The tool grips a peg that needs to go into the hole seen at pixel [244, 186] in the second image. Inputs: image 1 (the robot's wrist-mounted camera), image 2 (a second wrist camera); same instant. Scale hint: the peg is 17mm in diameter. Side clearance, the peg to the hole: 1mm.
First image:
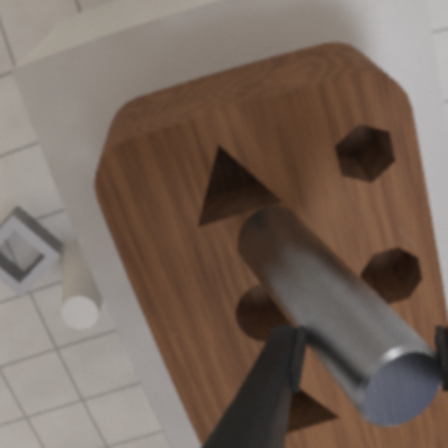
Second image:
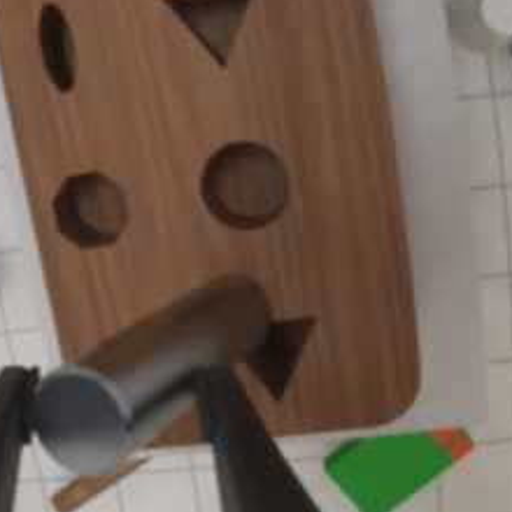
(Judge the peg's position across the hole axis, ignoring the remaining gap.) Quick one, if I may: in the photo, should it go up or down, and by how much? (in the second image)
Up, 25.5 mm
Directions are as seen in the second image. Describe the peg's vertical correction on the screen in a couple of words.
Move it up
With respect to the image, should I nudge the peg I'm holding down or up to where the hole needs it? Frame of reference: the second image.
up
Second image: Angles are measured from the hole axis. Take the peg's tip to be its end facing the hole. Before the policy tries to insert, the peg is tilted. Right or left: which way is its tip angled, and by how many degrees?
Right, 13 degrees
